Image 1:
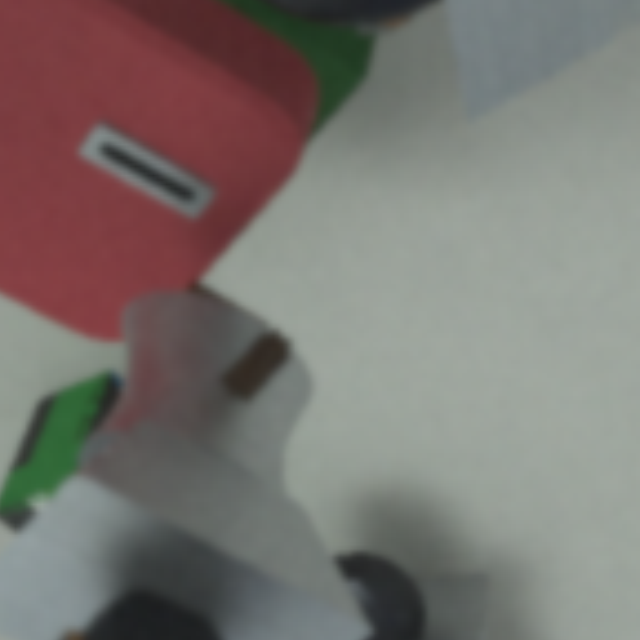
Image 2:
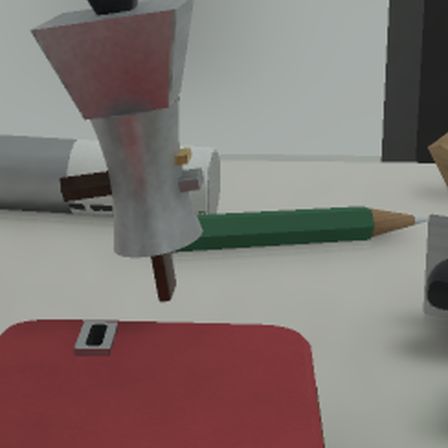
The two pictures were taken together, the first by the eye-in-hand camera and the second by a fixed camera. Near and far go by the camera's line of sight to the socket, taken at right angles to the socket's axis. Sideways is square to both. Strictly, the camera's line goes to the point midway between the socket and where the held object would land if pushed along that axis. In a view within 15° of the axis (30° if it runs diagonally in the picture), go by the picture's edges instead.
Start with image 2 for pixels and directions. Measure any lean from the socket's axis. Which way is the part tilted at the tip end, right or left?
Right

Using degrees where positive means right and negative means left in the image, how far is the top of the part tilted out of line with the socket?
-11°

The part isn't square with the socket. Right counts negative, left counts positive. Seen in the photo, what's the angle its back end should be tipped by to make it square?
-11°

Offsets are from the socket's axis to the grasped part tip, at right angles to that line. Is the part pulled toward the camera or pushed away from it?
pushed

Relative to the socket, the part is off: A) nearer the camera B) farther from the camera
B

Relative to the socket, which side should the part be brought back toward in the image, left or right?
Left

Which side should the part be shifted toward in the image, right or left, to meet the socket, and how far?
Left, 11.3 mm

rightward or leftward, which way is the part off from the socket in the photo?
rightward
